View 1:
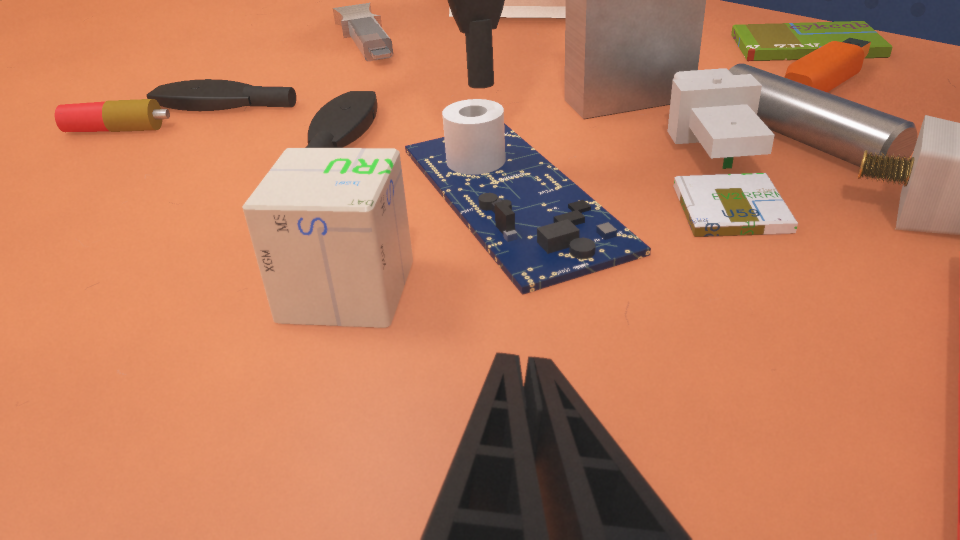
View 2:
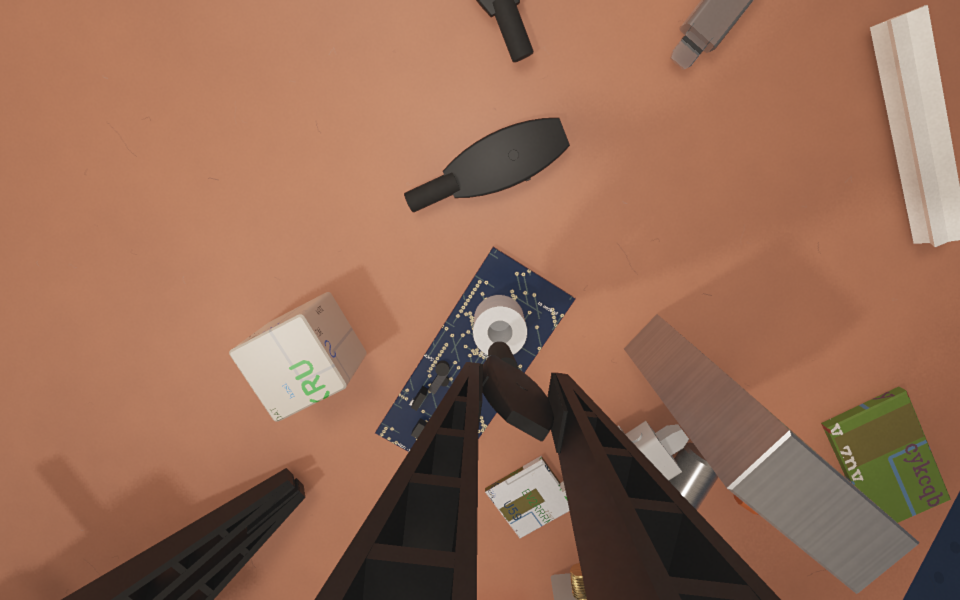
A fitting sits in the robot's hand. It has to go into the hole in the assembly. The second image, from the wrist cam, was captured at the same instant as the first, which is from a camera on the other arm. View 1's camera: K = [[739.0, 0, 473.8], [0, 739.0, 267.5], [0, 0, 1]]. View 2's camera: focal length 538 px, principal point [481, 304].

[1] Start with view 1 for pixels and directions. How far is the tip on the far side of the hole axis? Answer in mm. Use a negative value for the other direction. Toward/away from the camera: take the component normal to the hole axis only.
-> -2.6
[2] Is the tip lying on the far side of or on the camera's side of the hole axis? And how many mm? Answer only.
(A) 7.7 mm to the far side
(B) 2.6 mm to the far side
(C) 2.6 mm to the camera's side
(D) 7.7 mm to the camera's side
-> C
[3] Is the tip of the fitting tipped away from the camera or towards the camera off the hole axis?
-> Towards
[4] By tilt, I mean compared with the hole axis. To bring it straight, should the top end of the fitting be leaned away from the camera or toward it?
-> Lean it 6 degrees toward the camera.
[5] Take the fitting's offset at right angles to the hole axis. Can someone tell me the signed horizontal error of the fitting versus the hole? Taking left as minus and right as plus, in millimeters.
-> +2.8 mm
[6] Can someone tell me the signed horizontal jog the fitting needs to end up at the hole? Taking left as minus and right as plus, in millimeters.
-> -2.8 mm
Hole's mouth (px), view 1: [473, 111]
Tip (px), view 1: [481, 85]
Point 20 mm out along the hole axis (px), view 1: [468, 43]
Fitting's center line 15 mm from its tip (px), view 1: [478, 31]
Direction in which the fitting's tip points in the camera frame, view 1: [0.06, 0.87, 0.49]
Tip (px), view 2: [499, 352]
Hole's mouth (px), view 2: [500, 332]
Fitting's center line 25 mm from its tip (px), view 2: [508, 377]
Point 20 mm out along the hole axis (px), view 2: [501, 352]
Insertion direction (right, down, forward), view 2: [0.01, -0.25, 0.97]
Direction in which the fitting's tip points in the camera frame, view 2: [-0.08, -0.19, 0.98]
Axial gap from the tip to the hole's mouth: 8.8 mm
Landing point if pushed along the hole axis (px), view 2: [498, 343]
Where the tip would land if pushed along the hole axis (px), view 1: [482, 114]
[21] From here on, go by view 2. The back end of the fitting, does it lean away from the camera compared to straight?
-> No
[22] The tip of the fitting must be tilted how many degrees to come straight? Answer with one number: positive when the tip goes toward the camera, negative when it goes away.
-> +3°
